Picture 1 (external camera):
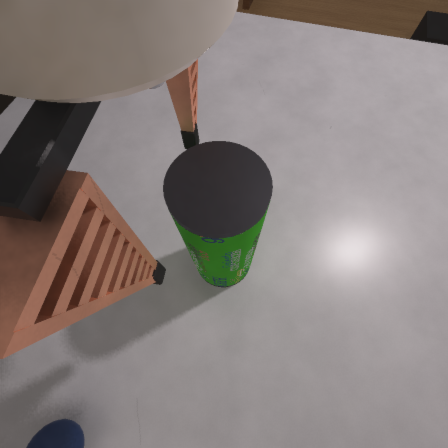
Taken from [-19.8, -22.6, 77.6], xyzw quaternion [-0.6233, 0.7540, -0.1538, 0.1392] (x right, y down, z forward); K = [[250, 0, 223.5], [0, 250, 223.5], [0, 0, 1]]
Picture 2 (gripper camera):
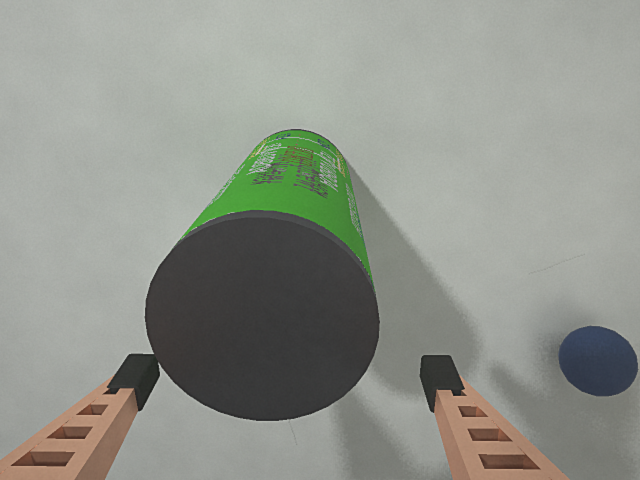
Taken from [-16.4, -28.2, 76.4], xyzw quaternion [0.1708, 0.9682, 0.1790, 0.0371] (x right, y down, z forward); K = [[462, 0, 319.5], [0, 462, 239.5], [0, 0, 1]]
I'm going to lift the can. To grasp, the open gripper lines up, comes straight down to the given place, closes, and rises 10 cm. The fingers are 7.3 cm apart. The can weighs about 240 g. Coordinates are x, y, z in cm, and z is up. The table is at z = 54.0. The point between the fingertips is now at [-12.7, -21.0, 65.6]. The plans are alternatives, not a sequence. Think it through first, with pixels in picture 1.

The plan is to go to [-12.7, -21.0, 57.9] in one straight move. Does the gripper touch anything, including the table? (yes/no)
Path of the gripper's tip: [176, 202] to [194, 247]
Height above the table: 11.6 cm to 3.9 cm
After 6.4 cm, the body of the gripper hits the can at [169, 210].
Answer: yes

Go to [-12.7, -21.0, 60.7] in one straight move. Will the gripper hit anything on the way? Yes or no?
Path of the gripper's tip: [176, 202] to [189, 235]
Height above the table: 11.6 cm to 6.7 cm
Nothing is in the way.
Answer: No

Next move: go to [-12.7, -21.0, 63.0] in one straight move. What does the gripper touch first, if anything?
Path of the gripper's tip: [176, 202] to [184, 221]
Height above the table: 11.6 cm to 9.0 cm
Nothing is in the way.
Answer: Nothing
